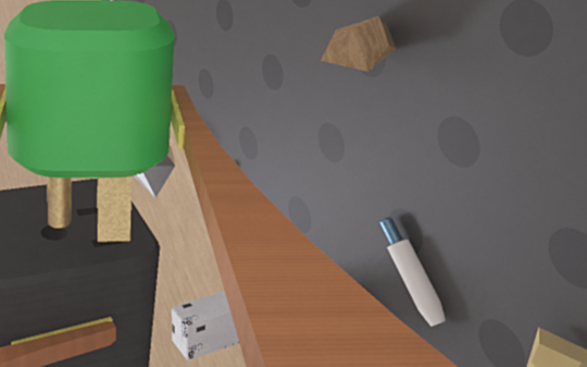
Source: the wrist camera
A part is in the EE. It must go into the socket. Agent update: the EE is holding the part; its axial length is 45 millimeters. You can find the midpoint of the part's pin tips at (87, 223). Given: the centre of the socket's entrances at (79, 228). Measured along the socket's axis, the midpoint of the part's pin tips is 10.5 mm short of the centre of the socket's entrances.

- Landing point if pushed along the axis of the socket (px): (85, 266)

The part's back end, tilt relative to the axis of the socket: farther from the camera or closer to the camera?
Farther

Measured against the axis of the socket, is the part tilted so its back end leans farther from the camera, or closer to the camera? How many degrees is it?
Farther, 2°

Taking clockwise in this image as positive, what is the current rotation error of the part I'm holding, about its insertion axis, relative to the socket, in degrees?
+17°

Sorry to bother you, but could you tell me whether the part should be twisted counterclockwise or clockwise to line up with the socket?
Counterclockwise

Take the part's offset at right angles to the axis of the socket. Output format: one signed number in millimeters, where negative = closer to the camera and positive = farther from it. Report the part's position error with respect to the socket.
-13.5

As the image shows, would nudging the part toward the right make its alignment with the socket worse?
Yes

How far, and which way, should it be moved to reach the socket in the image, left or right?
1.9 mm left

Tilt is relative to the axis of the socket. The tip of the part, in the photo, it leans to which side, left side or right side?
right

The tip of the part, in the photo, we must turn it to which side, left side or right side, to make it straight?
left
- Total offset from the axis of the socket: 13.7 mm
